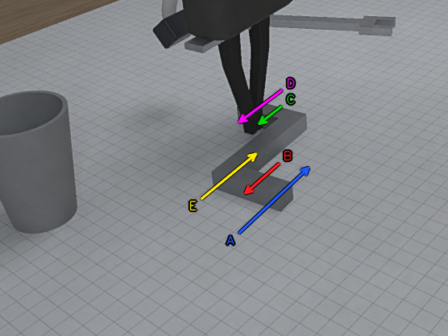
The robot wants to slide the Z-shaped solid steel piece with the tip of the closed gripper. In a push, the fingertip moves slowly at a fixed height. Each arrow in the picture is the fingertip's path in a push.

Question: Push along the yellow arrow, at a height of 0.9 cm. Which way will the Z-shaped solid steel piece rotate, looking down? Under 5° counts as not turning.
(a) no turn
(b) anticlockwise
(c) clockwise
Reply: a
